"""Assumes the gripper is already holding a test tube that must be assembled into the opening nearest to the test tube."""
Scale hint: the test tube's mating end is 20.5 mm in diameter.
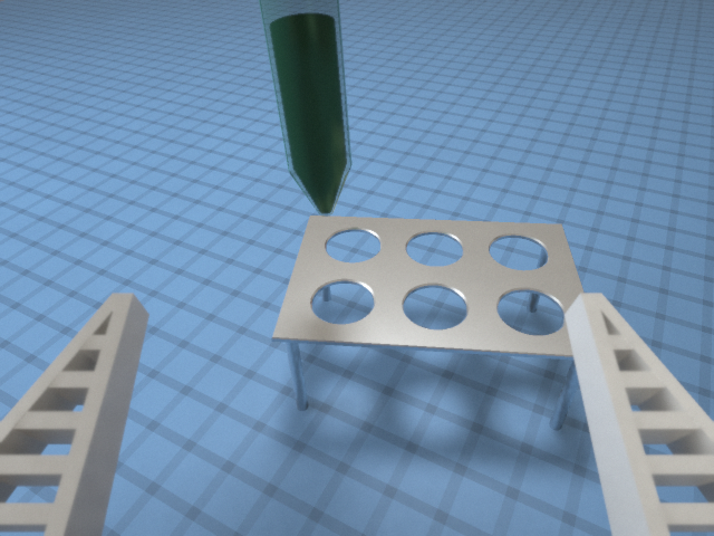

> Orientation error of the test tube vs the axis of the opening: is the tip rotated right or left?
right
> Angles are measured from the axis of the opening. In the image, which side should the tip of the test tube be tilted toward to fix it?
Left
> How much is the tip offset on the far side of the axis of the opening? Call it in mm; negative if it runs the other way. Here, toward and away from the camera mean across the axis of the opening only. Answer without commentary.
3.1
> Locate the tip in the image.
[325, 212]
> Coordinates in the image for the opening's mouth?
[342, 300]
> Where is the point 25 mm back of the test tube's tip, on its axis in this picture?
[317, 146]
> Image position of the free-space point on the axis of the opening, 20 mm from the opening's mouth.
[340, 261]
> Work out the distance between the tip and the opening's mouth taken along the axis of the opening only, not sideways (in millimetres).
39.7 mm
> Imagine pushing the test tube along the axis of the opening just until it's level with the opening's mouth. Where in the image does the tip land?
[333, 295]
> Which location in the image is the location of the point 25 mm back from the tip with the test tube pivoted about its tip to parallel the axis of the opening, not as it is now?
[320, 145]
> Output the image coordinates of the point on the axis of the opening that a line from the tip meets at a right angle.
[336, 216]
